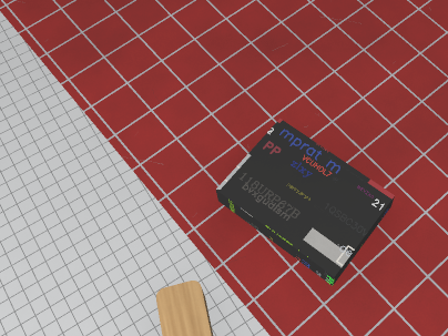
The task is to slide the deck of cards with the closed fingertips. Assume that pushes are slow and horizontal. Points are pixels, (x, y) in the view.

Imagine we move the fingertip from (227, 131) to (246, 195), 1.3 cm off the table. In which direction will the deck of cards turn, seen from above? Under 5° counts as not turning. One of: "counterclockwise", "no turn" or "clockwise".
counterclockwise

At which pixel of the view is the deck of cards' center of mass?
(305, 198)

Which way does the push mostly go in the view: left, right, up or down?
down
